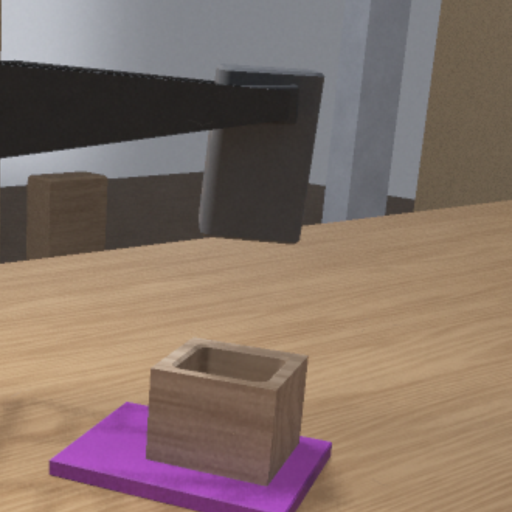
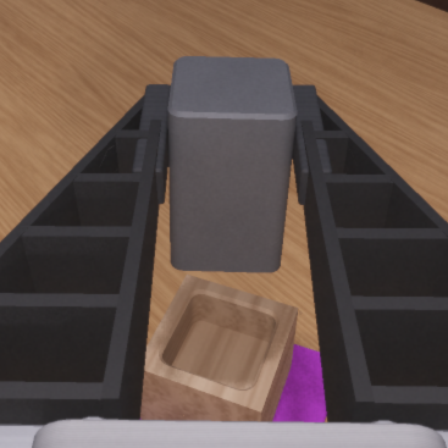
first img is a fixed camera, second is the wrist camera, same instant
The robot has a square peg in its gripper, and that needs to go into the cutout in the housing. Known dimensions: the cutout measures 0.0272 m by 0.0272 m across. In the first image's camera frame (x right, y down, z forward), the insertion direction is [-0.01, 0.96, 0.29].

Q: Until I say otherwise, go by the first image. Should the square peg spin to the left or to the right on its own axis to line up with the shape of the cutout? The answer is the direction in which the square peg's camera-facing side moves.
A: left
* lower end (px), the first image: (246, 231)
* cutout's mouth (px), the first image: (231, 361)
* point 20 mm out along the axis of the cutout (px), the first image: (236, 296)
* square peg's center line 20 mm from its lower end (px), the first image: (256, 161)
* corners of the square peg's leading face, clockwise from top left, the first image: (200, 219), (287, 227), (297, 244), (203, 236)
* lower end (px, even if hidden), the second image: (225, 236)
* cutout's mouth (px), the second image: (220, 336)
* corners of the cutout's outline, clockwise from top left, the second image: (194, 289), (278, 315), (249, 390), (158, 358)
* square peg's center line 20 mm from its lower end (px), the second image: (227, 174)
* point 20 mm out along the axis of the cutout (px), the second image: (221, 290)
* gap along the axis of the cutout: 39.3 mm
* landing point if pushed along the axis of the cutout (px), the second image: (222, 332)
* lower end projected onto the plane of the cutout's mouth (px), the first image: (235, 362)
